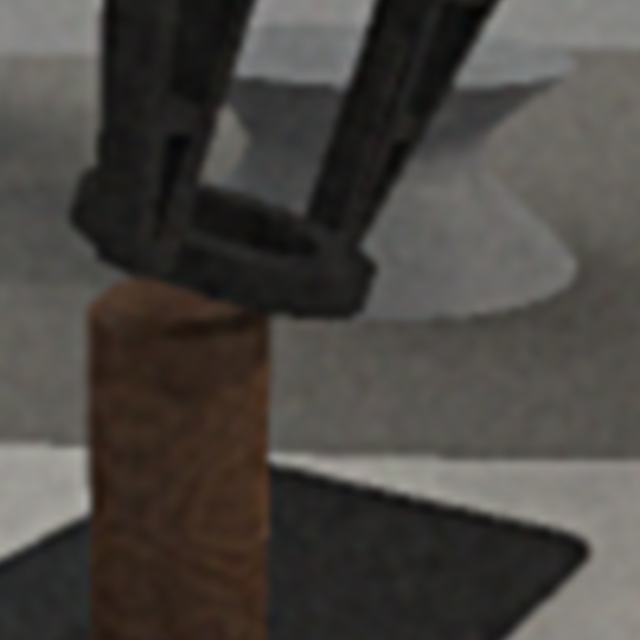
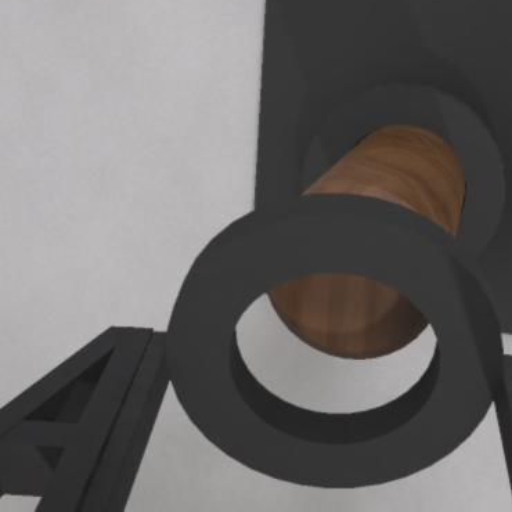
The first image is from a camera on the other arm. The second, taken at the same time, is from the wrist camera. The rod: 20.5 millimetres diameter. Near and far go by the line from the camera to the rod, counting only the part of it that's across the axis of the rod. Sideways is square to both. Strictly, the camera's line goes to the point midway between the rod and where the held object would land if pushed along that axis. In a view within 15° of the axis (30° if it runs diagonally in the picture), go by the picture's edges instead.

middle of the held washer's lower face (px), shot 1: [216, 261]
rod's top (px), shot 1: [180, 296]
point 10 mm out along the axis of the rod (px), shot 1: [181, 207]
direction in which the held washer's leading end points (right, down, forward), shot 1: [-0.31, 0.94, 0.13]
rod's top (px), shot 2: [349, 278]
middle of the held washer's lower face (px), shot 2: [336, 334]
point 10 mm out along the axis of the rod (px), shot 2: [329, 310]
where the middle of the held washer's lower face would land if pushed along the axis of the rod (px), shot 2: [345, 318]
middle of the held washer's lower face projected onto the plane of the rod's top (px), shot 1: [215, 303]
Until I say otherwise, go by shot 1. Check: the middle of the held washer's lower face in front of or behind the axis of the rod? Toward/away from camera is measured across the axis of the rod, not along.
in front
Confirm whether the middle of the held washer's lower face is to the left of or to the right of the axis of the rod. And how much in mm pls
right, 3.9 mm
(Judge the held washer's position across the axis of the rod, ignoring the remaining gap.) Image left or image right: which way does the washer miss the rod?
Image right
